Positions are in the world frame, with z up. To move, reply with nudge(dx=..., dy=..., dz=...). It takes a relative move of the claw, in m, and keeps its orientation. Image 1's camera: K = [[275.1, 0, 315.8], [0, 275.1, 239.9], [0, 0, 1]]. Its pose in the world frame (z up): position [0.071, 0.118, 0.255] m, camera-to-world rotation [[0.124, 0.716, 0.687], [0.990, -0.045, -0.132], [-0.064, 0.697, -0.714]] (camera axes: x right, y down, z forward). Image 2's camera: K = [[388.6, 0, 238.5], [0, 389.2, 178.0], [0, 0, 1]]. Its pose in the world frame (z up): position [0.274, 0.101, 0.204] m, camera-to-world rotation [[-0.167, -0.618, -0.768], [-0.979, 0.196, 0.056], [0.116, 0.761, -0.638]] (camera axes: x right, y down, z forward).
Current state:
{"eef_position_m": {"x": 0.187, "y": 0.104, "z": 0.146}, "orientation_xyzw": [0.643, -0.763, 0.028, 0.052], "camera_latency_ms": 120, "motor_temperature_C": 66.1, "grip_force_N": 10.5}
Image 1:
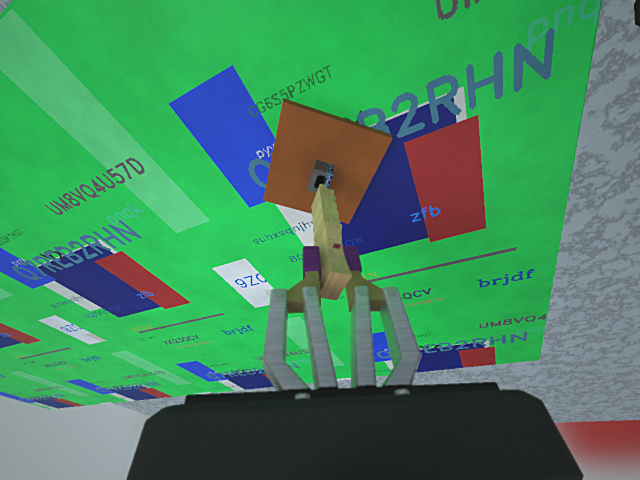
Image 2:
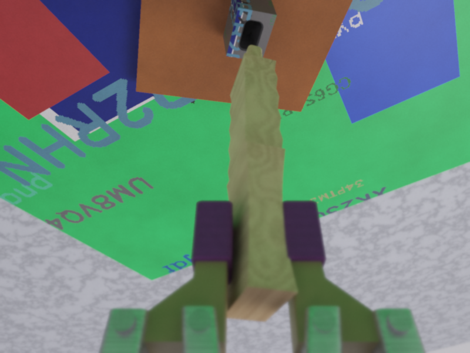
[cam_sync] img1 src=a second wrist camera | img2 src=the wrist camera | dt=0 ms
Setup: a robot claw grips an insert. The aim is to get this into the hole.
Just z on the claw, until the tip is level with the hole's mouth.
nudge(dx=0.000, dy=0.000, dz=-0.012)
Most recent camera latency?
120 ms
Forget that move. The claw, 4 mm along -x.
nudge(dx=-0.004, dy=0.000, dz=0.000)
